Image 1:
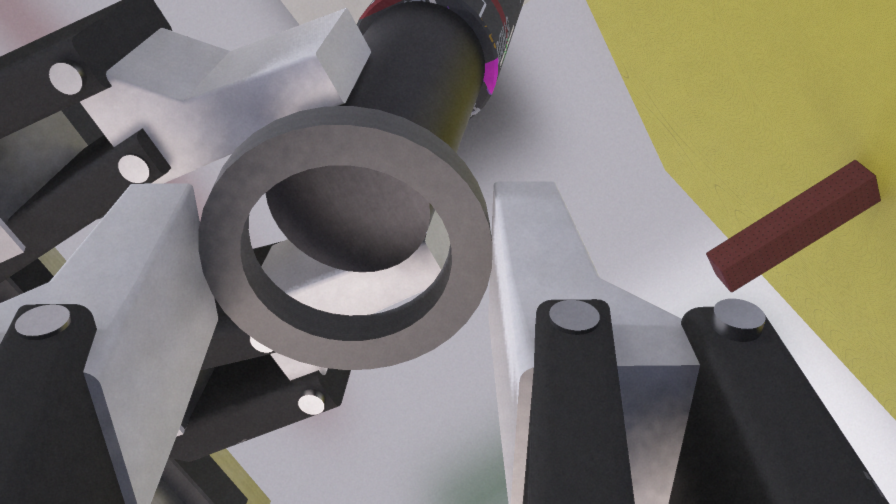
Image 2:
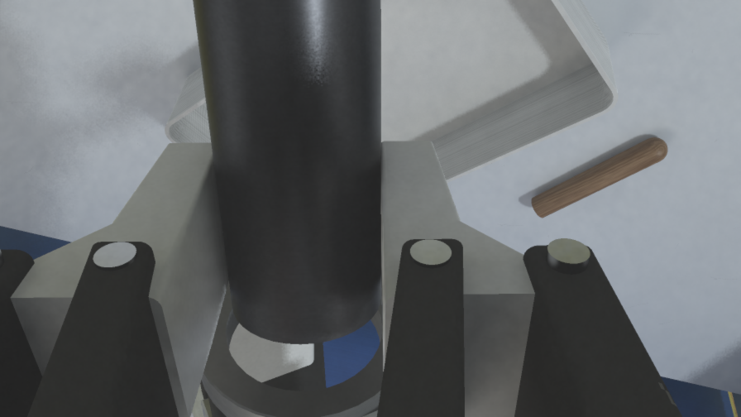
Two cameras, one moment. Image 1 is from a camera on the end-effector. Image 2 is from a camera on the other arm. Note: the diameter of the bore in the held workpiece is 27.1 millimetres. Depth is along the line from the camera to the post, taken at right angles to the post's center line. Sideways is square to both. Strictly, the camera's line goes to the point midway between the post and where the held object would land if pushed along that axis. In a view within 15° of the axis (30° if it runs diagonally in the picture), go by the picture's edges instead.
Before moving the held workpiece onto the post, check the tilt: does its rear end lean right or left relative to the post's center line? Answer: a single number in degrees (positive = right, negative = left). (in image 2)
-2
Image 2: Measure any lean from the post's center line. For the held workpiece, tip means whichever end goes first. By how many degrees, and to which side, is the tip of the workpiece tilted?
2° to the right
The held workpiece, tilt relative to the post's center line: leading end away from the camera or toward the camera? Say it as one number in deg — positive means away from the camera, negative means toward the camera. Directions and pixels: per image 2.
-12
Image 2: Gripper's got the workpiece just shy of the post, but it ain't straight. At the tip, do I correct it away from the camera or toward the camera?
Away
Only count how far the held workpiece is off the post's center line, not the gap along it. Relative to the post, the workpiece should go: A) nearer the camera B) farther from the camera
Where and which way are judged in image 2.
A
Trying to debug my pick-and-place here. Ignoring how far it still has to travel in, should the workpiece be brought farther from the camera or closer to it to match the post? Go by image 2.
Closer
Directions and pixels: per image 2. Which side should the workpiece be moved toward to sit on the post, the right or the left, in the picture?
right
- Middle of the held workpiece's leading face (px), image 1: x=350, y=235
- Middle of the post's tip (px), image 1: x=346, y=203
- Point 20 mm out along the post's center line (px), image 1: x=300, y=288
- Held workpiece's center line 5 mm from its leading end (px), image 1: x=347, y=255
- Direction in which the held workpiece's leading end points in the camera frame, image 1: [-0.02, -0.55, 0.84]
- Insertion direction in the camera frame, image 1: [0.19, -0.57, 0.80]
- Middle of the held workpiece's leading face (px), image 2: x=304, y=325
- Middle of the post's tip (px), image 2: x=307, y=296
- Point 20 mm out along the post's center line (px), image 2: x=313, y=388
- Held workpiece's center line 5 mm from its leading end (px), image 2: x=305, y=343
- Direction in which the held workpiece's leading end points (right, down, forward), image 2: [0.04, -0.77, -0.64]
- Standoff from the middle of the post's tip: 0.008 m
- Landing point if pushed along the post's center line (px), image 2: x=302, y=287
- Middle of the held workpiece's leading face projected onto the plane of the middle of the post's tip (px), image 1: x=366, y=204
